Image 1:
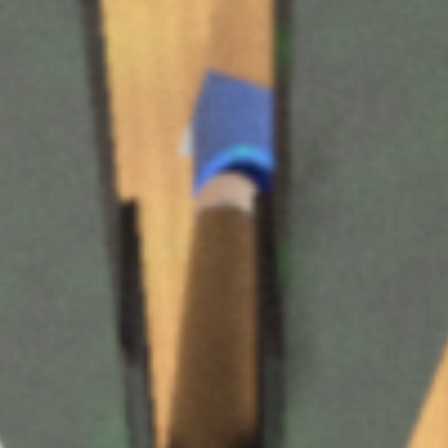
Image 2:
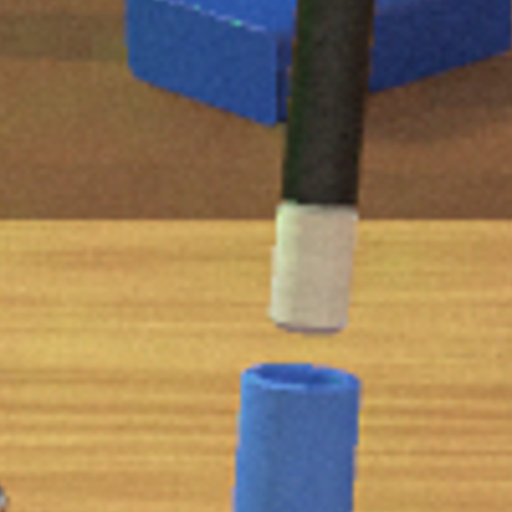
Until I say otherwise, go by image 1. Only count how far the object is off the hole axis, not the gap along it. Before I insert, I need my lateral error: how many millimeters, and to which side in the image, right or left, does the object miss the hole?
2.0 mm, left
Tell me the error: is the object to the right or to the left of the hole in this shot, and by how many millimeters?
To the left, 2.0 millimeters
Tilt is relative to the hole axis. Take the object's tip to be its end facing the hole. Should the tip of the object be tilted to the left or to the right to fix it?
The tip should be tilted to the left.
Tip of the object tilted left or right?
Right
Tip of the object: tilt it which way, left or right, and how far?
3° to the left
